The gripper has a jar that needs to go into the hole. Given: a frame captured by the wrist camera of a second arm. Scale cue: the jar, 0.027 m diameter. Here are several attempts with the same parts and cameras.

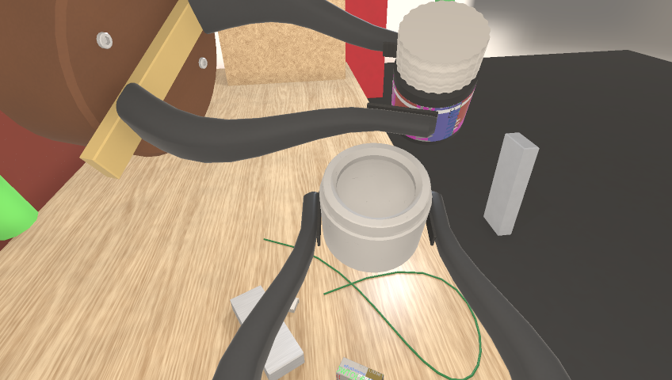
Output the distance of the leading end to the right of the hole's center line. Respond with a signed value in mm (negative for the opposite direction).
13.8
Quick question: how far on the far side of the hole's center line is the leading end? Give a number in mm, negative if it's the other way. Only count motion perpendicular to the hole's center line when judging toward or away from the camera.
30.9
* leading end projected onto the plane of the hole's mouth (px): (423, 127)

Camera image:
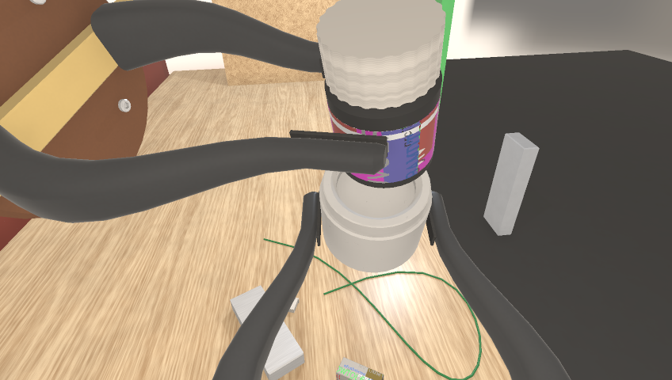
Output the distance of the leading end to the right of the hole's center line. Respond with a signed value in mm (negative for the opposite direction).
1.8
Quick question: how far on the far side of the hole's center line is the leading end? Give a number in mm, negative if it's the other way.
-7.6
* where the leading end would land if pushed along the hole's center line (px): (379, 198)

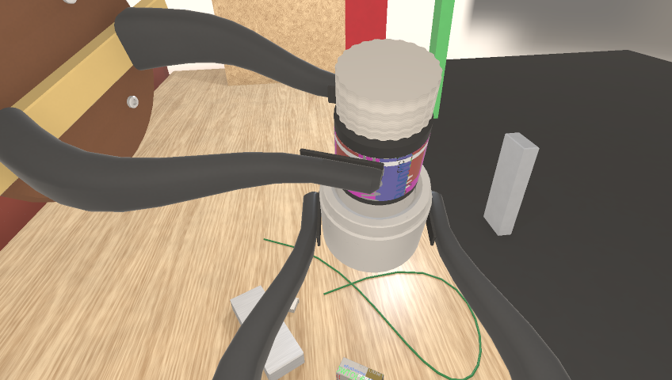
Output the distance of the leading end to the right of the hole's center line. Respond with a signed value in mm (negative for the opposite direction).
-0.2
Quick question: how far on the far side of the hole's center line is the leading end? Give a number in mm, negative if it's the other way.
-3.6
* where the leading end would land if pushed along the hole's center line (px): (375, 188)

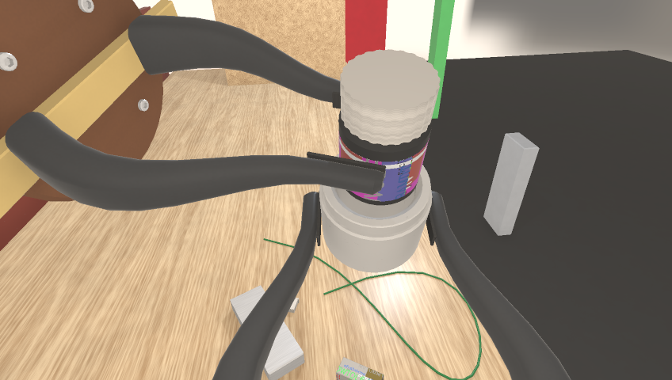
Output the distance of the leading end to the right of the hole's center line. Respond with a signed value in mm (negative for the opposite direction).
0.5
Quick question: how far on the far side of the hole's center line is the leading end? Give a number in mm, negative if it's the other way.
0.1
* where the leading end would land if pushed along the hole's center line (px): (377, 180)

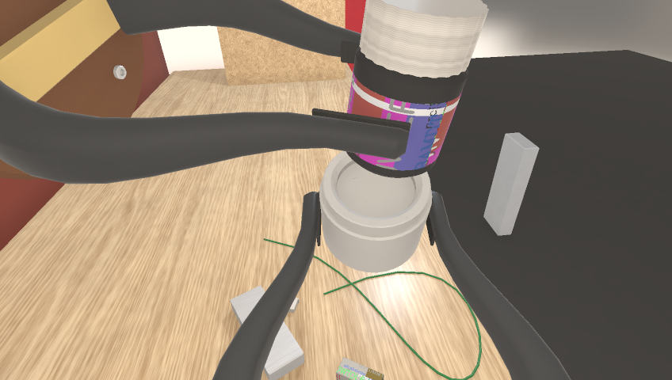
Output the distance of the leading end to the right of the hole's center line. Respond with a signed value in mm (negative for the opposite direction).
2.7
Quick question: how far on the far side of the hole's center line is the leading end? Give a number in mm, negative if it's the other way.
-7.4
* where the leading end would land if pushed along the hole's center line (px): (382, 198)

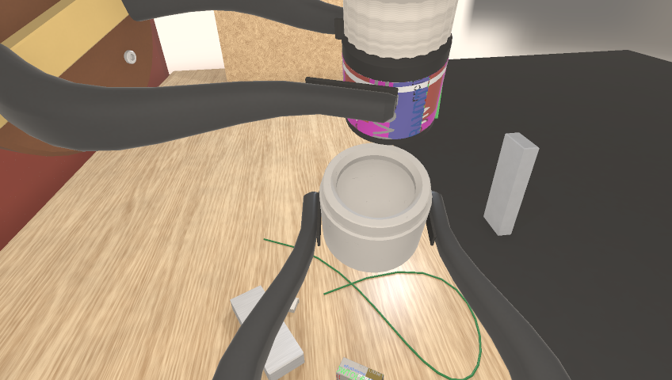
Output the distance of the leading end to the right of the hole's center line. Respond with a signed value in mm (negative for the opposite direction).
1.6
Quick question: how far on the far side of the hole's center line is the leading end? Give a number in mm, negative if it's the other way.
5.5
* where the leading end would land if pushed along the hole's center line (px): (382, 169)

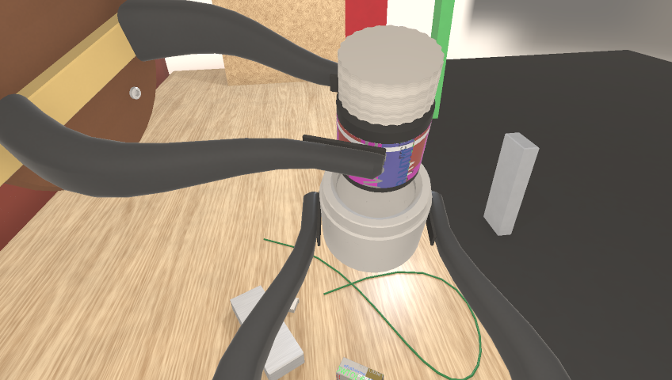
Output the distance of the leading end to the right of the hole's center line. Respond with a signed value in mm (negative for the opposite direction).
0.0
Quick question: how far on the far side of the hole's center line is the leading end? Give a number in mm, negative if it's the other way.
0.0
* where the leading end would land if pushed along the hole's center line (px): (376, 180)

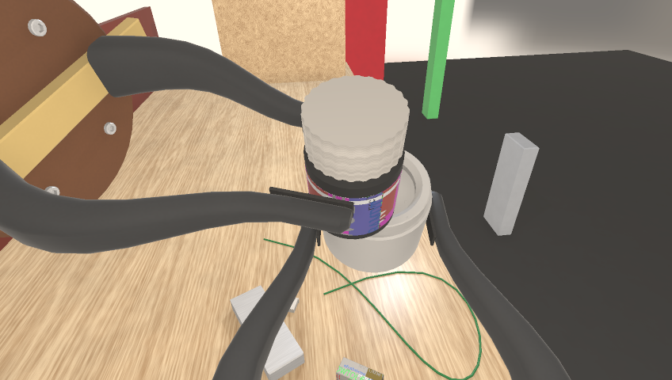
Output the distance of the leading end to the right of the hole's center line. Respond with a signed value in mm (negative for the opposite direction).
-7.5
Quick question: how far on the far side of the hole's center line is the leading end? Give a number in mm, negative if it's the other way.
-13.5
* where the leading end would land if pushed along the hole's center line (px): (352, 210)
